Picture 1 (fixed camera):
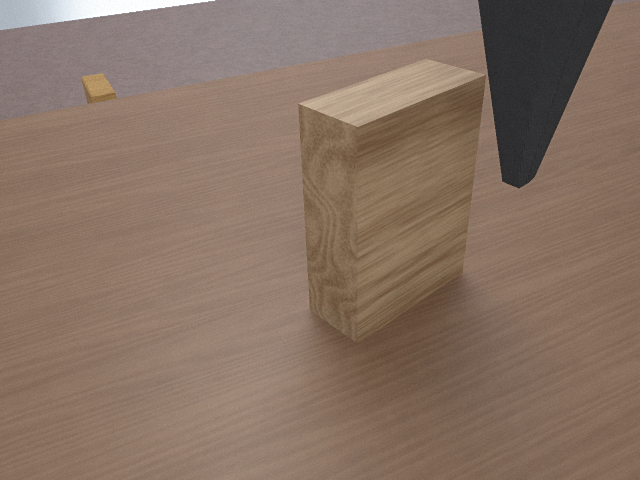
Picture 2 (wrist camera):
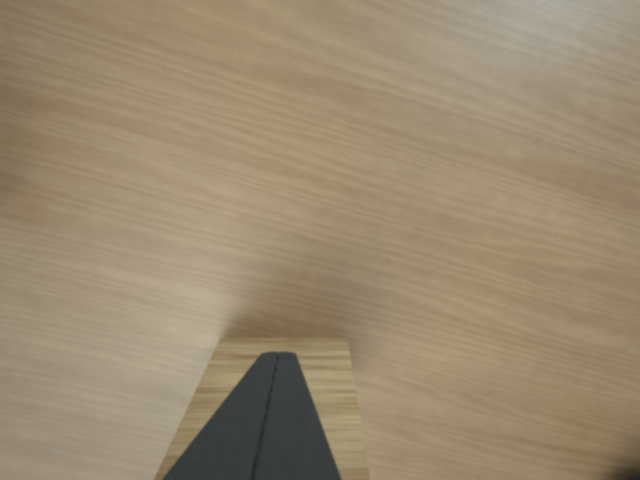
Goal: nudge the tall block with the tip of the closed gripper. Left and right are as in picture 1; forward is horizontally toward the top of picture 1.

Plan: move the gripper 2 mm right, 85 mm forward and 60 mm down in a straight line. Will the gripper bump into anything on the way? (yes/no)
yes
